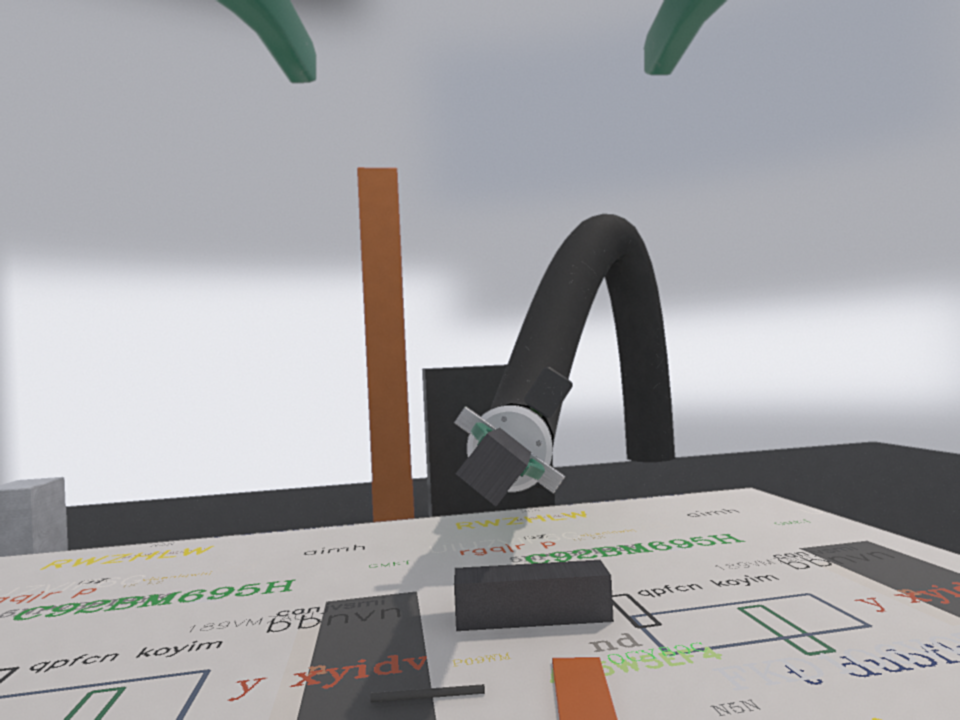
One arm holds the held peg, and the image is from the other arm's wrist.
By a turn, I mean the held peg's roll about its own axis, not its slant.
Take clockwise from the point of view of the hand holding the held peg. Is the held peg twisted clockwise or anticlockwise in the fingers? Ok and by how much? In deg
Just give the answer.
anticlockwise, 3.3°
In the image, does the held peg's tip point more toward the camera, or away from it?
toward
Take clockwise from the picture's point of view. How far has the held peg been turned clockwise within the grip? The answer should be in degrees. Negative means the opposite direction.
3.3
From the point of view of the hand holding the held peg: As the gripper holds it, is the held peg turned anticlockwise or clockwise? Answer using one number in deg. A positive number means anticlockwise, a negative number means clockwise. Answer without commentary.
3.3
